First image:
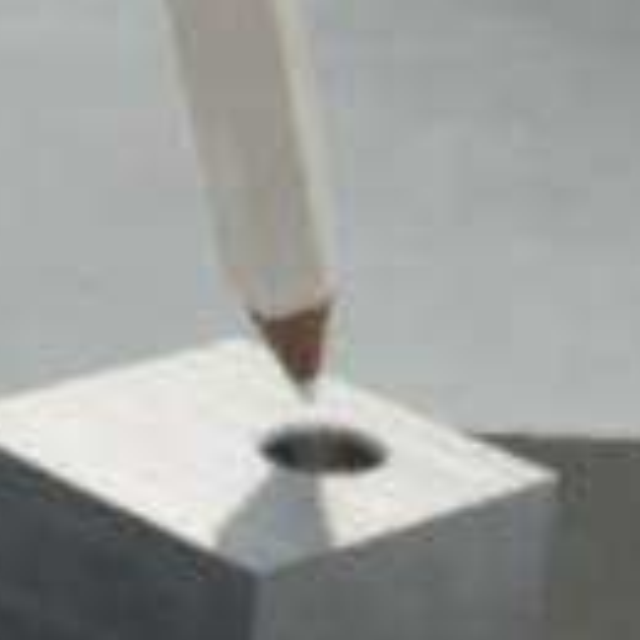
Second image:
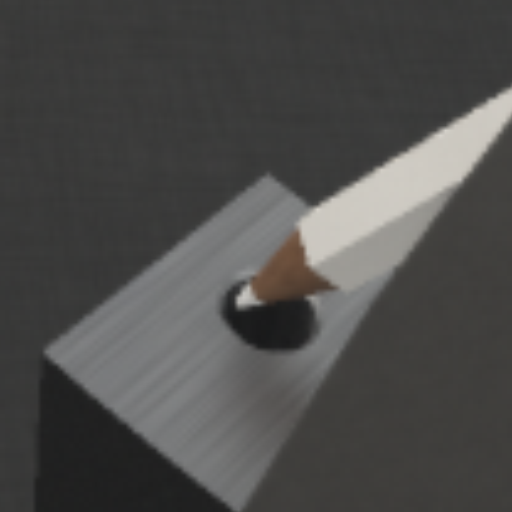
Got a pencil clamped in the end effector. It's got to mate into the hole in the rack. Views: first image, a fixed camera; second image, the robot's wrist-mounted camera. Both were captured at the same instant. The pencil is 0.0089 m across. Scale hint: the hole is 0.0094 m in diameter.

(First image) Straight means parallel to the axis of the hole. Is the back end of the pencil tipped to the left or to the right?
left
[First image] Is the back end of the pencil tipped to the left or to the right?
left
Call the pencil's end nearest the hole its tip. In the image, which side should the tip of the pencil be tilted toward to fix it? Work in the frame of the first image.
Left
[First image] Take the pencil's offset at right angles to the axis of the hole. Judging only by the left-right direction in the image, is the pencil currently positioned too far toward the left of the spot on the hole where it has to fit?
Yes
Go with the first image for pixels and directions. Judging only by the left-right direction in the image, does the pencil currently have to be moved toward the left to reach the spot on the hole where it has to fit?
No
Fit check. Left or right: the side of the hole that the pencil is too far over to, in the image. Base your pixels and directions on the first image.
Left
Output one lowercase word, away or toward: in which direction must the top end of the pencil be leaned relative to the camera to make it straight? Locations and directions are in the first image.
away
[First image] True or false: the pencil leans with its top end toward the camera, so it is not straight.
True
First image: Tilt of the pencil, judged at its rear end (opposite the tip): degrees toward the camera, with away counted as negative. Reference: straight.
30°
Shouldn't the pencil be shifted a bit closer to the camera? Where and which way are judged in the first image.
Yes
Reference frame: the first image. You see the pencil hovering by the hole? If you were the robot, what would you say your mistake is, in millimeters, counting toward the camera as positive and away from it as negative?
-3.6 mm
